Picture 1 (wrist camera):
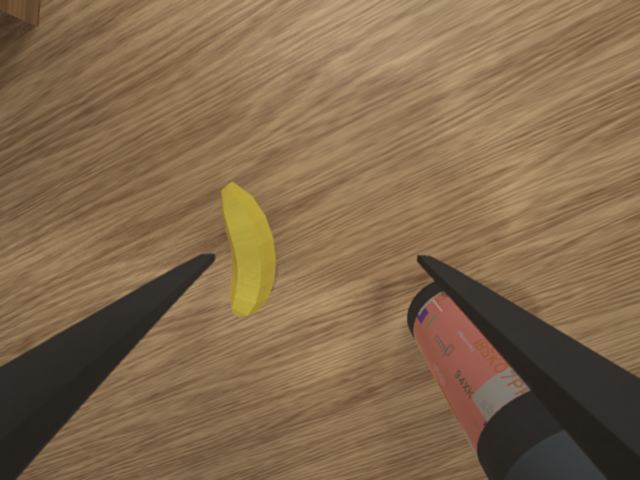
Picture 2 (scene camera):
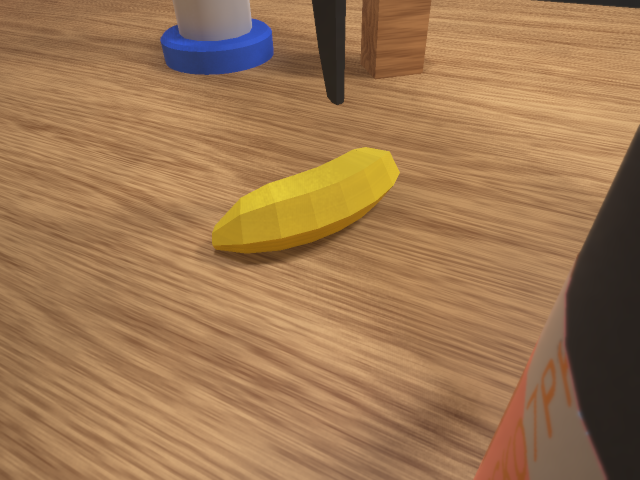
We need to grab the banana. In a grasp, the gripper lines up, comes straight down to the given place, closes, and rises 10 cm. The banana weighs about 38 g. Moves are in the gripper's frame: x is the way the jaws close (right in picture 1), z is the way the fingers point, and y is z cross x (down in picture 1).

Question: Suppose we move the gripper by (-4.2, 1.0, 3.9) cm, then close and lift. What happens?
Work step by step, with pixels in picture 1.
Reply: Open fingertips: (175, 247) and (332, 248)
Their height above the table: 0.7 cm
Way in: clear.
The fingers overlap it by 1.8 cm from their tips.
Width at the pads: 2.8 cm
Once gripped, the pads press on it head-on.
Weight: about 38 g
Center of mass: (248, 258), 0.6 cm horizontally from the middle of where it's gripped
The pads can hold that.
Answer: It's held firmly, and lifts cleanly.
